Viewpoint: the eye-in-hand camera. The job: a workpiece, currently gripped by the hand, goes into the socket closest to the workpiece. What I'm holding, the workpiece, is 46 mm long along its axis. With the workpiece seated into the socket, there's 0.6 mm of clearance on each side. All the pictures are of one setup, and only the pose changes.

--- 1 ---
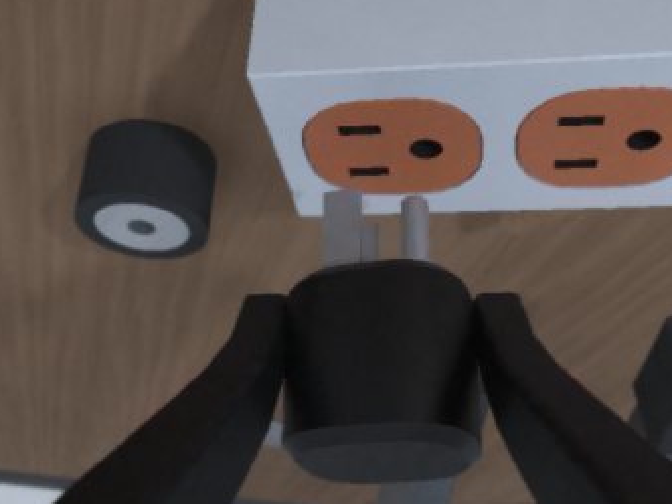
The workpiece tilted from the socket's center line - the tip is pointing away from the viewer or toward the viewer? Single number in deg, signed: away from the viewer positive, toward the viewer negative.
-1
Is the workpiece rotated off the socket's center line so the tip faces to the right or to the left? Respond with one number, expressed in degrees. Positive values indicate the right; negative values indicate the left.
-3

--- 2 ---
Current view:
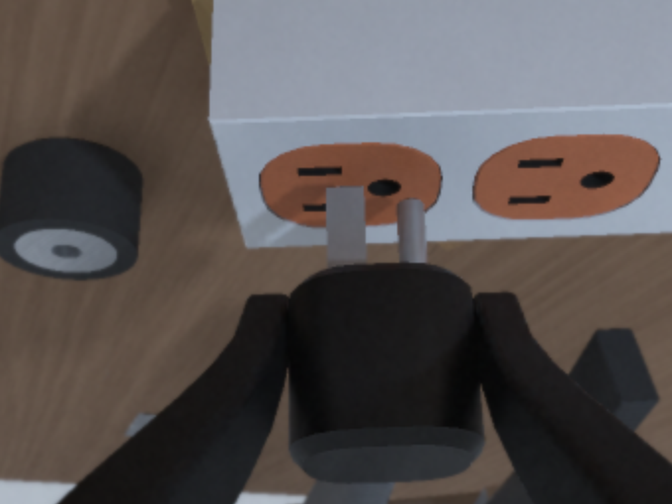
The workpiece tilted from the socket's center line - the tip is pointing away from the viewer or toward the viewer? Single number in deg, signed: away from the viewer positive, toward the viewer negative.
0
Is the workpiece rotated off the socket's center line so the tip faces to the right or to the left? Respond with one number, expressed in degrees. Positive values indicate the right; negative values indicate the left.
0

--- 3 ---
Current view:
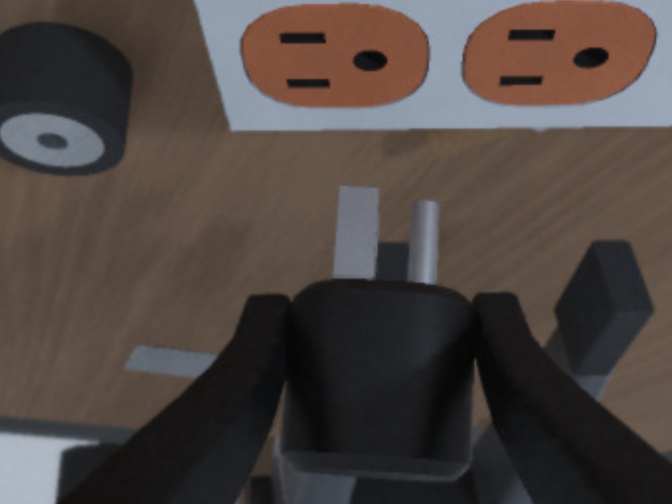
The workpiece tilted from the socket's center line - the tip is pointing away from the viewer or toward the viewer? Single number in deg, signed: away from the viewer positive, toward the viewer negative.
-9
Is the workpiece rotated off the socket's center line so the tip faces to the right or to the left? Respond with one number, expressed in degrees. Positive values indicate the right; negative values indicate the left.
4

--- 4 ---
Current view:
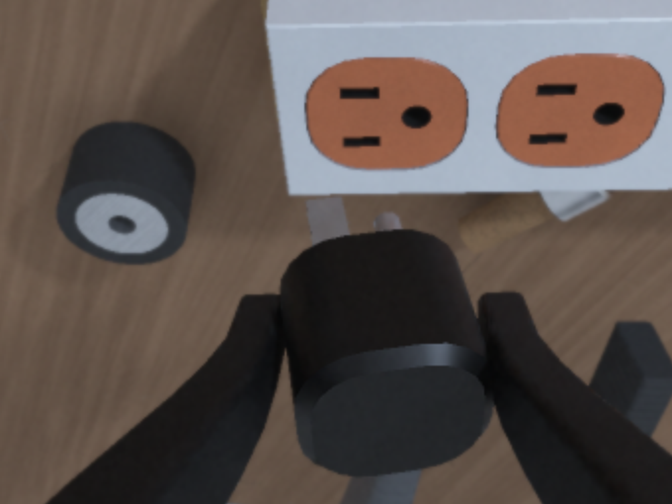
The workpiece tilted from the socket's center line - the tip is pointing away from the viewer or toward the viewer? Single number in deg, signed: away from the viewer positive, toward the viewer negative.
9
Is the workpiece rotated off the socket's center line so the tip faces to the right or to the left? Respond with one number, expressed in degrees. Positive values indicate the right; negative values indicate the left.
-9

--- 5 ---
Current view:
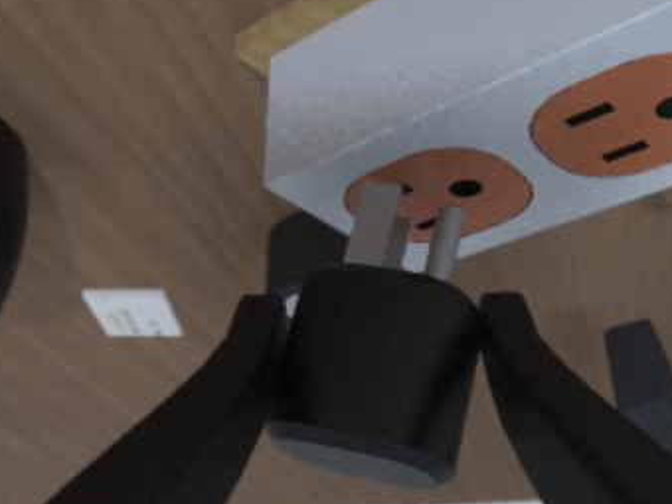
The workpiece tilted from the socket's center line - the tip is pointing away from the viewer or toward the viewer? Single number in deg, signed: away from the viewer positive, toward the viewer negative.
-4
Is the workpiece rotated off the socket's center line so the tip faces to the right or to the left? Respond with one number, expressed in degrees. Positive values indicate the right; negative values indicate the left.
14

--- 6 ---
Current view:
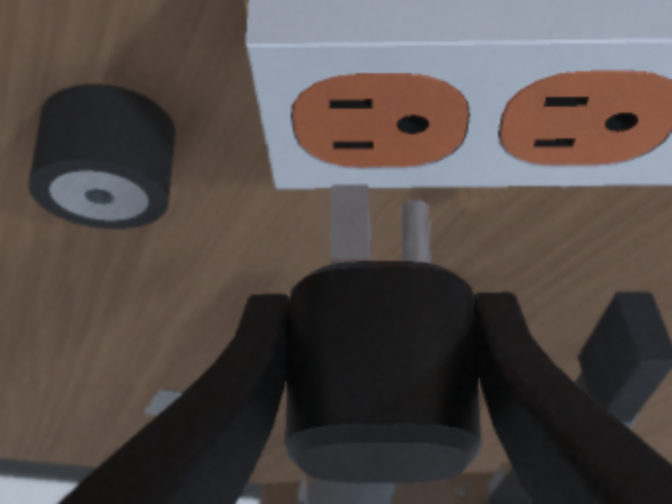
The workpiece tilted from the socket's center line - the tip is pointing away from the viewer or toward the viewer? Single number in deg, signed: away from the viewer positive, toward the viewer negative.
0
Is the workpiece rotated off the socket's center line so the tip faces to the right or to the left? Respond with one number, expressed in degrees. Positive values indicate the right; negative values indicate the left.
0

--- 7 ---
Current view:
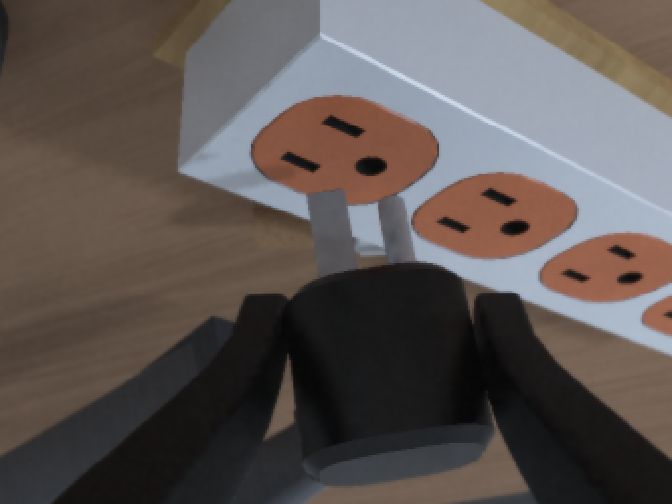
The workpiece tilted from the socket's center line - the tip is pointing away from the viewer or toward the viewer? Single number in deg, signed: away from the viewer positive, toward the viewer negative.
-6
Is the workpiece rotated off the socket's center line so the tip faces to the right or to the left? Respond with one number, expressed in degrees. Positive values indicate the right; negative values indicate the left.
-7

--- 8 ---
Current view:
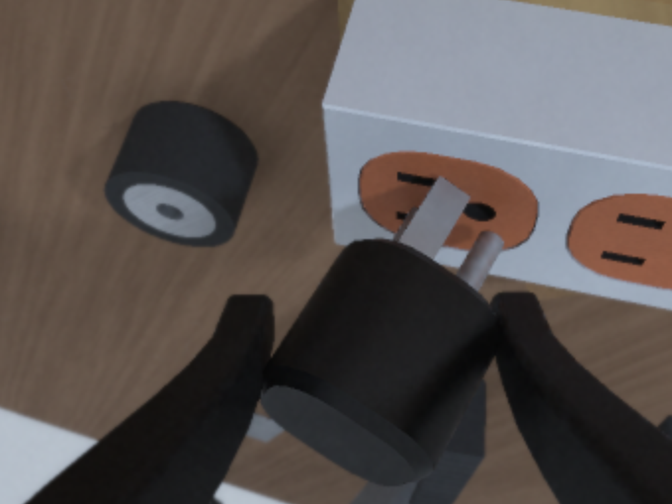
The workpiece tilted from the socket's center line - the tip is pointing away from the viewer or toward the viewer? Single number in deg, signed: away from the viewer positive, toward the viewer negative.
2
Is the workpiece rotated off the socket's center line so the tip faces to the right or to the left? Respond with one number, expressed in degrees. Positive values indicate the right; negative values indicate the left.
16
